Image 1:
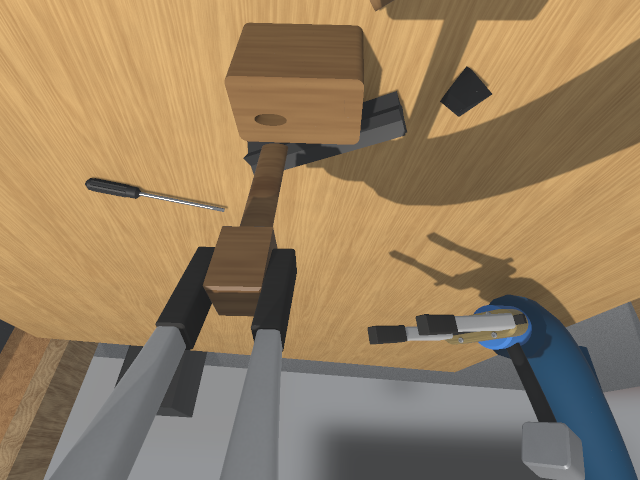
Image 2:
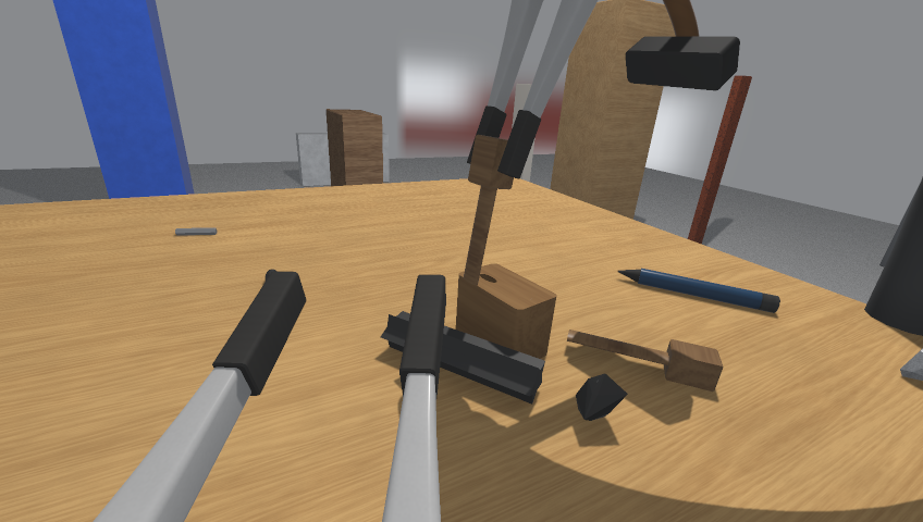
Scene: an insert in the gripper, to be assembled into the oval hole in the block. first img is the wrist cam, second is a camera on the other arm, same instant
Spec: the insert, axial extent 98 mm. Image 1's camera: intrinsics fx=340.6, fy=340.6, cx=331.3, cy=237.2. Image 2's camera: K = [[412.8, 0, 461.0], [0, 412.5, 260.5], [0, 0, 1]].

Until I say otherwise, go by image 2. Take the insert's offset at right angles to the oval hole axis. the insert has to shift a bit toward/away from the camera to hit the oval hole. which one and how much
away, 11.6 mm
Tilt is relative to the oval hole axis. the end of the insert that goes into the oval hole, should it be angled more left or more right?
right
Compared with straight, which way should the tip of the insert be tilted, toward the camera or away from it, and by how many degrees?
Away from the camera, 5°
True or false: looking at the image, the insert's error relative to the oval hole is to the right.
False
